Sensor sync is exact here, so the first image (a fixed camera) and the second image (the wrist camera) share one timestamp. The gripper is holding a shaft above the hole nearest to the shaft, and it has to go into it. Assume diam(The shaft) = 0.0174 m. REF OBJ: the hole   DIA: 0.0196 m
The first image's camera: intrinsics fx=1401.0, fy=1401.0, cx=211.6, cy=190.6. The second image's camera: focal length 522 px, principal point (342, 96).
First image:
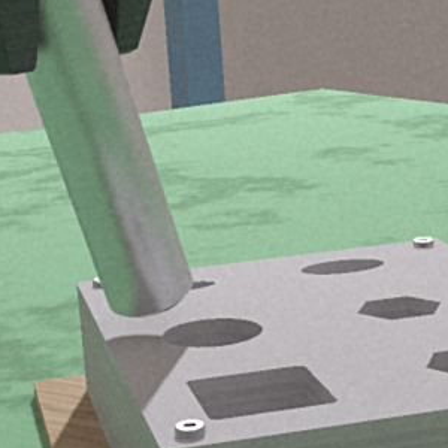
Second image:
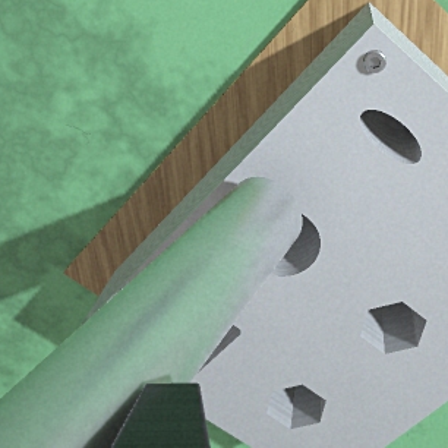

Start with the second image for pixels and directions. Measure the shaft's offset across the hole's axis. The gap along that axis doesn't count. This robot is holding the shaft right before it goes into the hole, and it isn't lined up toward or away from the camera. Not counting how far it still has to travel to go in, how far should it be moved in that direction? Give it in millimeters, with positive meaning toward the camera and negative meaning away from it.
-12.4 mm
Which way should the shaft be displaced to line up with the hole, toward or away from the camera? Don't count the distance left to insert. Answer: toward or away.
away
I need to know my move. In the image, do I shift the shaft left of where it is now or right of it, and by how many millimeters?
Right of it, 4.3 mm
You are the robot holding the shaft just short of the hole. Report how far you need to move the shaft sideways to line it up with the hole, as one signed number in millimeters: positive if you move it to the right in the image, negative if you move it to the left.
+4.3 mm
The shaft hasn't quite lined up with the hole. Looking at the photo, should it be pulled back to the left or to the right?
It should be pulled back to the right.
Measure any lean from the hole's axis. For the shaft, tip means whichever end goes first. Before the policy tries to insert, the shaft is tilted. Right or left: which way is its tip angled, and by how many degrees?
Right, 19 degrees
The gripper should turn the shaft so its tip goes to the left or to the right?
So the tip goes to the left.
